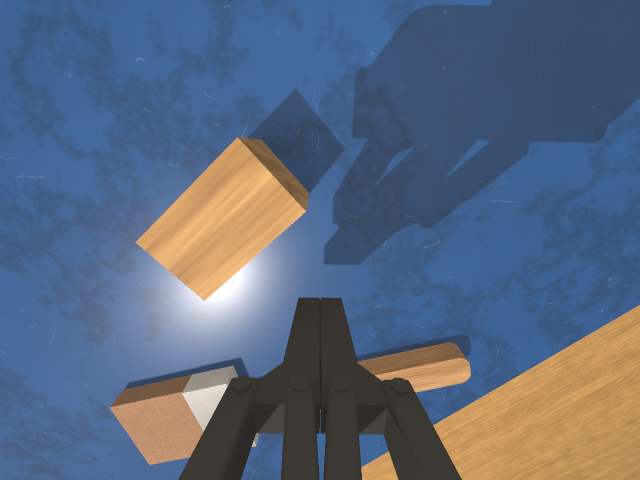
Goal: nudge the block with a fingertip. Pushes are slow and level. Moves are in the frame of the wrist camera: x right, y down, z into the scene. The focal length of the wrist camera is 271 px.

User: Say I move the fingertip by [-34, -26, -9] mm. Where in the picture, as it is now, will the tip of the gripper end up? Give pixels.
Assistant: [233, 247]

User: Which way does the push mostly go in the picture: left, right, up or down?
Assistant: left

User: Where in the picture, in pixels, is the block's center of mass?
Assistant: [235, 214]

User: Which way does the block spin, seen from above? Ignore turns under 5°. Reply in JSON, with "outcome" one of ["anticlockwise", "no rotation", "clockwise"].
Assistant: {"outcome": "clockwise"}

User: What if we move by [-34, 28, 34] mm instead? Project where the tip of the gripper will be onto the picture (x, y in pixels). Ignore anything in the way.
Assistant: [257, 342]

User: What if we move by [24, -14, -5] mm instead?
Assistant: [378, 276]
